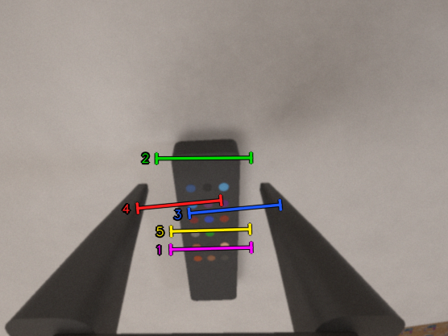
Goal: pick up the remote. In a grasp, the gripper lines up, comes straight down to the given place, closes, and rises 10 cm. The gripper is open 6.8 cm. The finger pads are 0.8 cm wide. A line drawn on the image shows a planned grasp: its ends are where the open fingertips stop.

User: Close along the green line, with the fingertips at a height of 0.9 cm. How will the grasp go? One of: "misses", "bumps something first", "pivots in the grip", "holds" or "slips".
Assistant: holds
